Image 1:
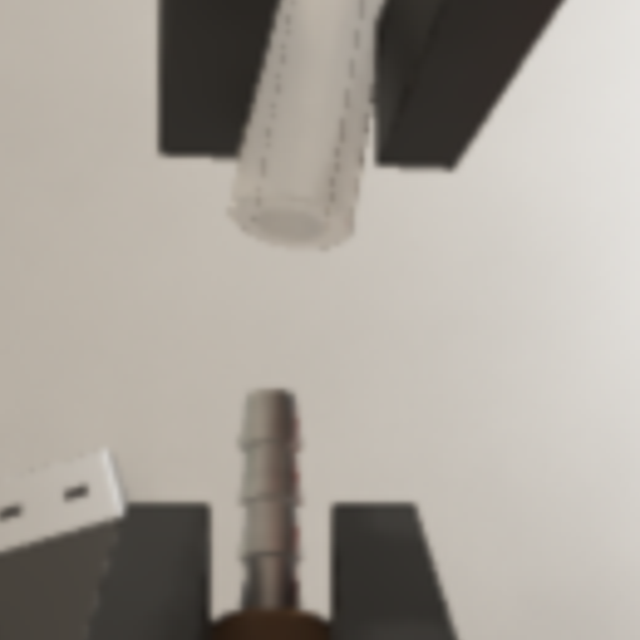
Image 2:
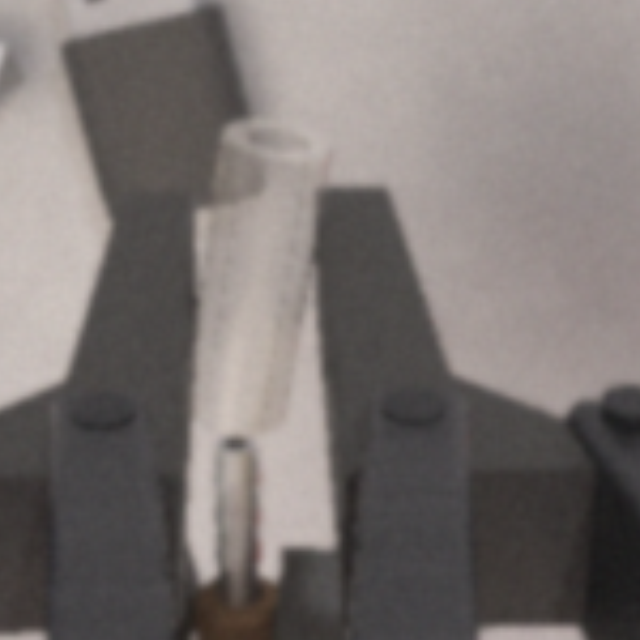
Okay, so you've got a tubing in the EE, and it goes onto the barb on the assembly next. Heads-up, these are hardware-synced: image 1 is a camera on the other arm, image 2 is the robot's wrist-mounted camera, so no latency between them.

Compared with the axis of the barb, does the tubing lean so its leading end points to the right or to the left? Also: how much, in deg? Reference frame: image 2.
Left, 9°
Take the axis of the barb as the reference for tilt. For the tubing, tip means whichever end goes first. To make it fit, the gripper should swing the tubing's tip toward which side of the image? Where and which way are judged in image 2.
Right
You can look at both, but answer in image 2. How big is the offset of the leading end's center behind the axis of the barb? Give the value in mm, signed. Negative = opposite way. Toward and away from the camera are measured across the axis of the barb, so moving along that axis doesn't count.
-11.8
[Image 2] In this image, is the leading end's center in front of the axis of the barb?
Yes
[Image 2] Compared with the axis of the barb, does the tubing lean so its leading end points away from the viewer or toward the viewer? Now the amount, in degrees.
0°
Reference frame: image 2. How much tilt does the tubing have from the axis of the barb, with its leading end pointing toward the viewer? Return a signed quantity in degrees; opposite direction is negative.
0
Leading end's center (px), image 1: [290, 224]
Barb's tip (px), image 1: [270, 396]
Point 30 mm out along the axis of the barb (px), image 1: [270, 67]
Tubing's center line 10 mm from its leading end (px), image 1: [309, 110]
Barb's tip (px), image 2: [236, 443]
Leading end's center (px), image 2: [234, 411]
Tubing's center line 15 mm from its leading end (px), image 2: [256, 272]
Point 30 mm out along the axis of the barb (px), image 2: [230, 179]
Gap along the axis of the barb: 10.6 mm
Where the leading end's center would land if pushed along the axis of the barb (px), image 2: [236, 504]
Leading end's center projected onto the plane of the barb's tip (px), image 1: [290, 351]
